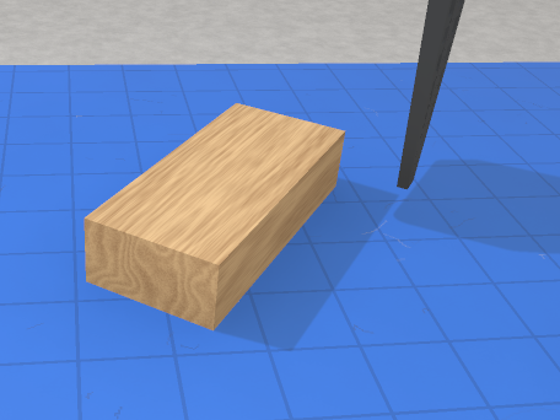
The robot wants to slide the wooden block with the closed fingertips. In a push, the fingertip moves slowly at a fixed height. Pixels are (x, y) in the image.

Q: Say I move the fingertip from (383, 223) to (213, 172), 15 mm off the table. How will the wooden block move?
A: It slides, and turns counterclockwise by about 25° (seen from above).
